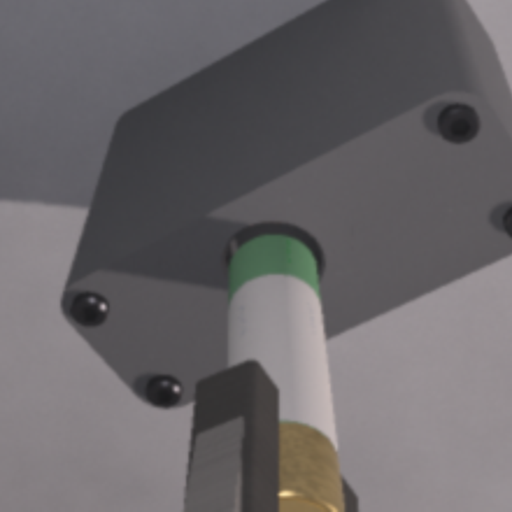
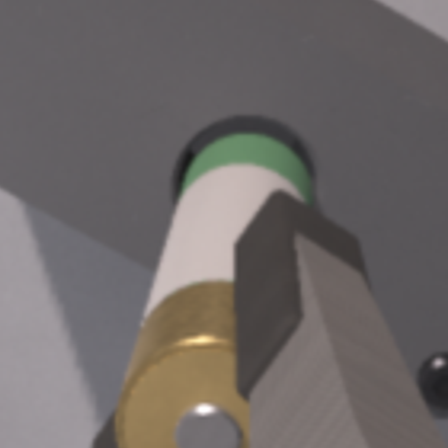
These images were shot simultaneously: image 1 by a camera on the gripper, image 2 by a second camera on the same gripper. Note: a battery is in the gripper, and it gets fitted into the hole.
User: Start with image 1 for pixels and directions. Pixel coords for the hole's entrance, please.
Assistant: [273, 263]
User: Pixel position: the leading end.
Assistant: [272, 270]
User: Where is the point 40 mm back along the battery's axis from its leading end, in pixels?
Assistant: [282, 471]
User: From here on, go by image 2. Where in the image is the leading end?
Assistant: [248, 195]
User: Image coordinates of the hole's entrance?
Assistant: [247, 188]
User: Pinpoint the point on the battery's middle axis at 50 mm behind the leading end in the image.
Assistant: [209, 430]
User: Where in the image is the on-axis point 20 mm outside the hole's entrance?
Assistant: [255, 262]
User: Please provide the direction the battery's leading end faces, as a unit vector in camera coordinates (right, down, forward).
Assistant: [0.08, -0.16, 0.98]
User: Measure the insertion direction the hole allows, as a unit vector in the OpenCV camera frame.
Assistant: [-0.02, -0.18, 0.98]
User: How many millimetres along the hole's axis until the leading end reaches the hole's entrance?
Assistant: 1.8 mm
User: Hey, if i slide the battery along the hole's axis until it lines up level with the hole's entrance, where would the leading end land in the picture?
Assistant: [247, 189]
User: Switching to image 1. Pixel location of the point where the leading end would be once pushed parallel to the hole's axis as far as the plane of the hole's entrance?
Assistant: [272, 262]
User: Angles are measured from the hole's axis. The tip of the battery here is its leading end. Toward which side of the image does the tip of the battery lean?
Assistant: Left
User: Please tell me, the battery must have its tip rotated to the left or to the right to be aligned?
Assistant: To the right.
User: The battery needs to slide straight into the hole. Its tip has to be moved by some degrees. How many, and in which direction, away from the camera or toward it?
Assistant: 5 degrees, toward the camera.
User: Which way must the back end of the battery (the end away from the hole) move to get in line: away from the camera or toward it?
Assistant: Away from the camera
